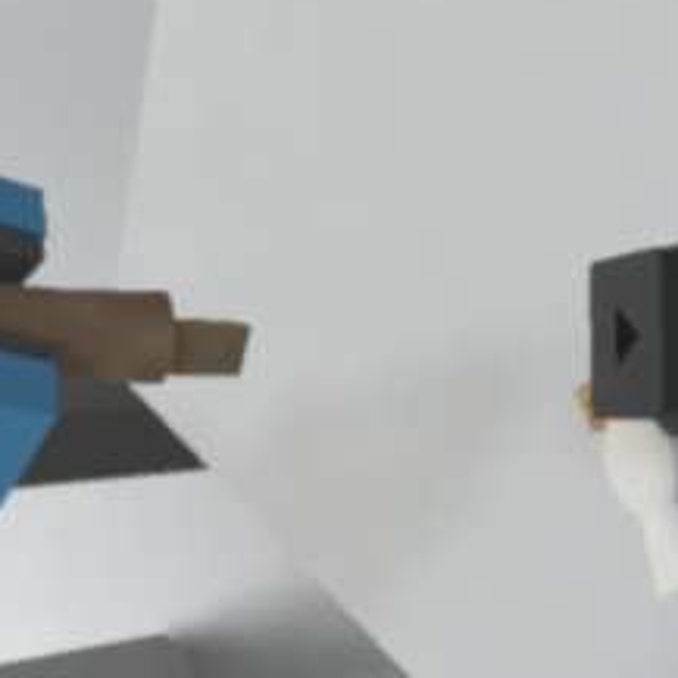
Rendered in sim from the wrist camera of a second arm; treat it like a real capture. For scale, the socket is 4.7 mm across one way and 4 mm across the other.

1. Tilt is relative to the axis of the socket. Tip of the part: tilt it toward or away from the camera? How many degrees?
Toward, 8°
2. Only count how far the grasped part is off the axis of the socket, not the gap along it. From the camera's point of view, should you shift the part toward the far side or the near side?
The near side
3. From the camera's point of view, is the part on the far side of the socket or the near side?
The far side
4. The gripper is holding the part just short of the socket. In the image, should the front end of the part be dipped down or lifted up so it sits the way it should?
up
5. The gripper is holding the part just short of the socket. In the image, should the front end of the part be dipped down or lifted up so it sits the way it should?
up
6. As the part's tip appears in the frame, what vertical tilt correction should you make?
Tip tilted up
